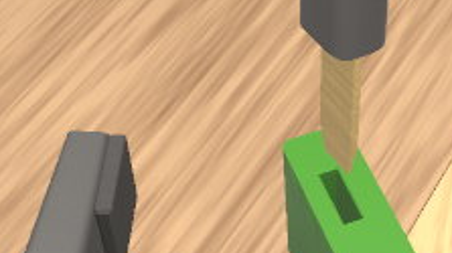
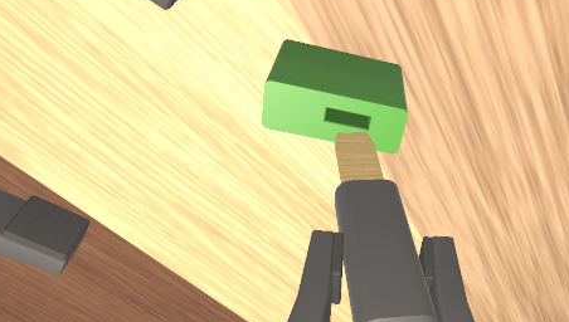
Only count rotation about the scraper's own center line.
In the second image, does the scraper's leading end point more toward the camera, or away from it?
Away
